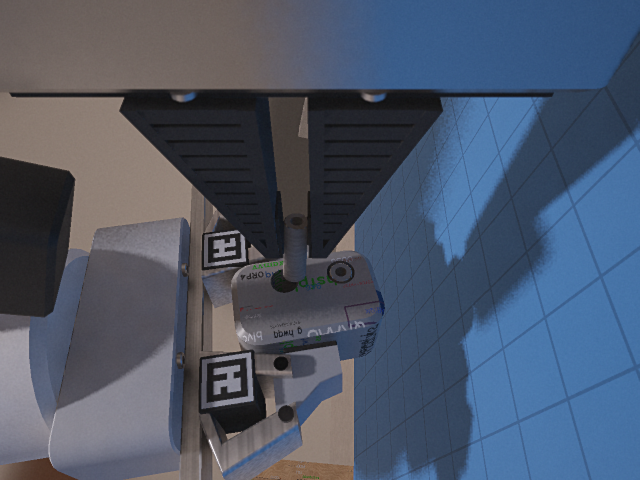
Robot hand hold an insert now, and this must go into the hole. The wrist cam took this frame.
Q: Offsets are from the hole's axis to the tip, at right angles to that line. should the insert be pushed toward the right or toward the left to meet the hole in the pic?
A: toward the left
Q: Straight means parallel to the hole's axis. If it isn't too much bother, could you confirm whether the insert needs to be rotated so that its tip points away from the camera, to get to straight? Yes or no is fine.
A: Yes
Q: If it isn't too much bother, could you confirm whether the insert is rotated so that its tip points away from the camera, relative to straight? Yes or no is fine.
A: No
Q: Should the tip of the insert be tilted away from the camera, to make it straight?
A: Yes
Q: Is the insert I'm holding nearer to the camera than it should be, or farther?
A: It's farther than it should be.
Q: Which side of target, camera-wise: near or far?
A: Far.
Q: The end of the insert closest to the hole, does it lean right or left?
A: It leans left.
